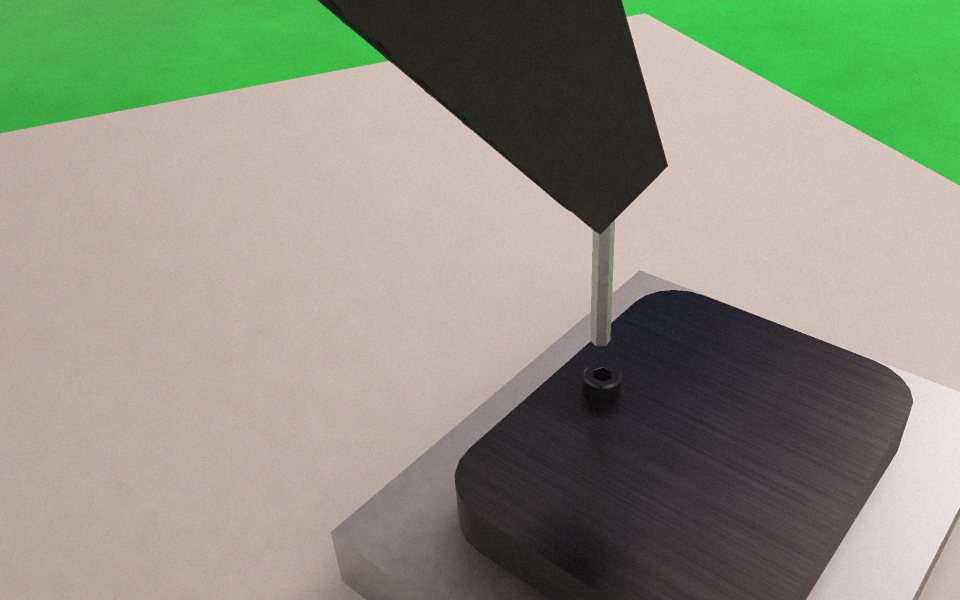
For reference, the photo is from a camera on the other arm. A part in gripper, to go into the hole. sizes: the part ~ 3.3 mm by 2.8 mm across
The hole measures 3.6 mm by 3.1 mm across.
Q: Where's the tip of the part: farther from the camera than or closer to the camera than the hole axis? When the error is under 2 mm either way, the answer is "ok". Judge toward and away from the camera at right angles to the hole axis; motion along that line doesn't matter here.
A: ok
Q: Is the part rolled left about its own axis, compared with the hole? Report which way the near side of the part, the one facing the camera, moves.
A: yes
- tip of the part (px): (600, 341)
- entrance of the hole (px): (602, 374)
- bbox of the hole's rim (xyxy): [592, 367, 611, 380]
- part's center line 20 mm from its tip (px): (603, 237)
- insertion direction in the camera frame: [0.05, 0.81, 0.59]
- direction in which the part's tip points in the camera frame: [0.06, 0.80, 0.59]
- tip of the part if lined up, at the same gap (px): (603, 339)
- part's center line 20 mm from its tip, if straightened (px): (604, 237)
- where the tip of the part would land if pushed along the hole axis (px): (598, 376)
